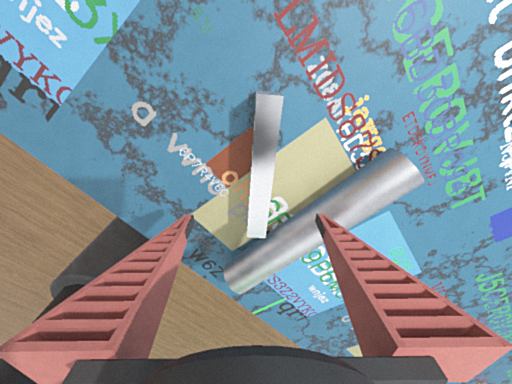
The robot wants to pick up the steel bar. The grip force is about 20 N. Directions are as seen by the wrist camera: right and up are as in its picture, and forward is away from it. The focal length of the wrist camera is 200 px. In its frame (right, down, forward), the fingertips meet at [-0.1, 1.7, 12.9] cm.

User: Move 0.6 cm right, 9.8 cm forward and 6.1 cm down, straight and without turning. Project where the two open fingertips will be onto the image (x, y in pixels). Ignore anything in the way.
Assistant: [226, 260] and [295, 260]

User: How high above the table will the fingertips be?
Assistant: 1.4 cm

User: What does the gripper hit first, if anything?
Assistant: The steel rod

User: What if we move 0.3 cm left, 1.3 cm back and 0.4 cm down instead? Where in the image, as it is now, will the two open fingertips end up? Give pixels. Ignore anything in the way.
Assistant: [182, 227] and [317, 226]
